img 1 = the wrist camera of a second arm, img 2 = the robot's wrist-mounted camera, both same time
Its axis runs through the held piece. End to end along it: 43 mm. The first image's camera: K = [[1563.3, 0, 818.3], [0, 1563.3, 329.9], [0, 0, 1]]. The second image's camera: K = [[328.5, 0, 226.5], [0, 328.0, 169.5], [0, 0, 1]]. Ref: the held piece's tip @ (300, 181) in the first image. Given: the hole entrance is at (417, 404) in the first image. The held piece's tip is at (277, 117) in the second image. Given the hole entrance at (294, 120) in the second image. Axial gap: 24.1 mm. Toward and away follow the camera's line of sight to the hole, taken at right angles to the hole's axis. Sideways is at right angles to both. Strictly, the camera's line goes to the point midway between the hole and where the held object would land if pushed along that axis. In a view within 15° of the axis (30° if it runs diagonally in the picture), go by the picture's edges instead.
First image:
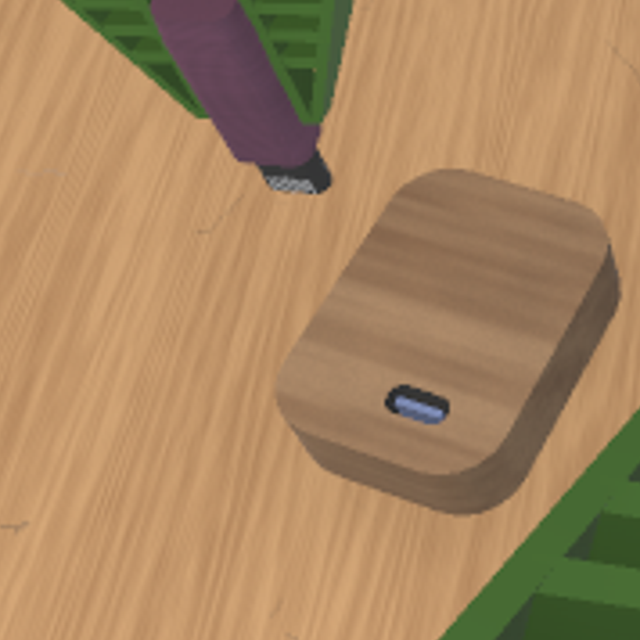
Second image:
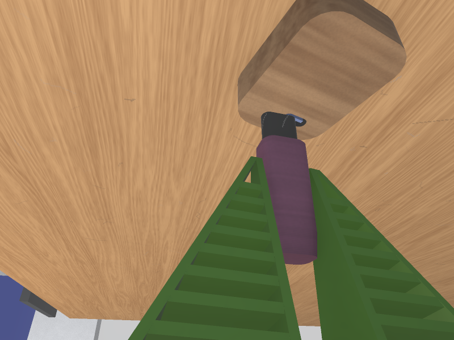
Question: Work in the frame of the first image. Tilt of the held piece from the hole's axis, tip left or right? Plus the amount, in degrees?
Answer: right, 1 degree
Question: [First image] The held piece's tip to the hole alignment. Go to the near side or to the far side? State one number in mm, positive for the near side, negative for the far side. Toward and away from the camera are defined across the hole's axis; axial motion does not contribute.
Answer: 31.8
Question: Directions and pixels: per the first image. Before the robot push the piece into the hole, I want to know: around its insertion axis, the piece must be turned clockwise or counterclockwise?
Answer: Clockwise
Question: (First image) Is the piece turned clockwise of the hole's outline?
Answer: No.
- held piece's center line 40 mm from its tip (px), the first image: (203, 8)
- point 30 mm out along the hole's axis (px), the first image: (362, 302)
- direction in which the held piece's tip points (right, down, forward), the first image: [0.05, 0.51, 0.86]
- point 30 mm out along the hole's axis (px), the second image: (302, 183)
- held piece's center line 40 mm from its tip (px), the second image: (289, 248)
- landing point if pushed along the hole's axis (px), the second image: (272, 63)
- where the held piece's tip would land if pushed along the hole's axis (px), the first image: (346, 267)
